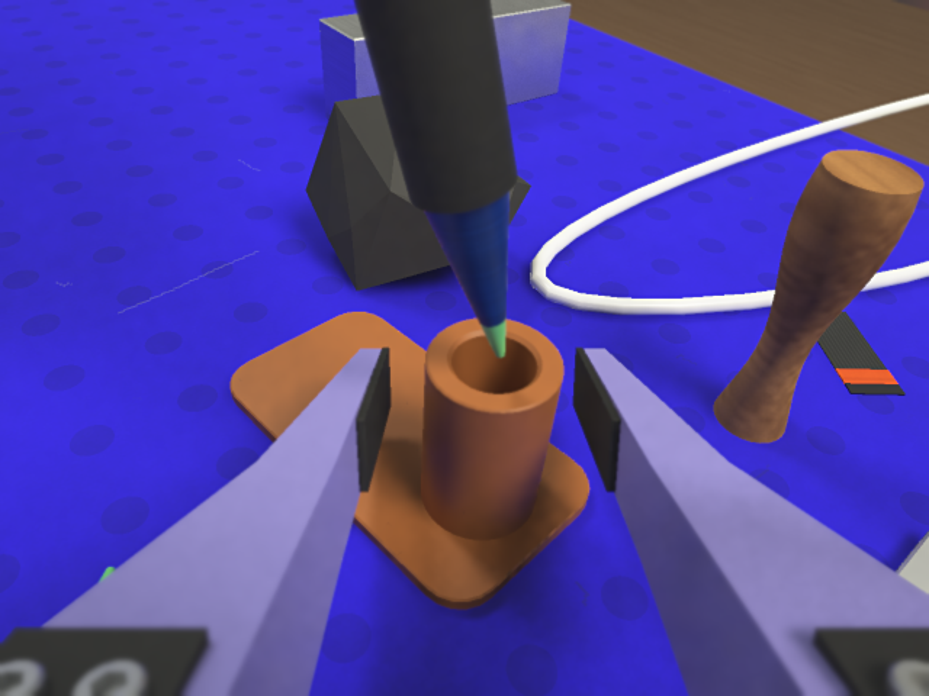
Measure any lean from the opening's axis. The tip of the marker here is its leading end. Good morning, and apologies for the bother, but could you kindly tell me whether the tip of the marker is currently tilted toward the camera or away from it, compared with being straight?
Away
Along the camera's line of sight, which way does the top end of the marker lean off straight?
Toward the camera
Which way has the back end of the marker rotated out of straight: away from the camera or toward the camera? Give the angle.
Toward the camera, 2°
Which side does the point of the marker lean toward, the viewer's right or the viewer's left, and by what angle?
The viewer's right, 14°
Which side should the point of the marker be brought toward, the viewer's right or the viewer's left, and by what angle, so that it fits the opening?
The viewer's left, 14°
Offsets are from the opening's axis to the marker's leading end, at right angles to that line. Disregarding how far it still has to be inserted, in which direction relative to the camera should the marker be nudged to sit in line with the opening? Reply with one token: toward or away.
away
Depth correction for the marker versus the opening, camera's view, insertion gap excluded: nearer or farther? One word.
farther
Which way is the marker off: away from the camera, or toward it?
toward
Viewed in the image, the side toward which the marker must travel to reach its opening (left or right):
Left
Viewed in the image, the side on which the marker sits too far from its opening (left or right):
Right
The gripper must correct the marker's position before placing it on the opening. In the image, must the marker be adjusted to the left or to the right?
To the left
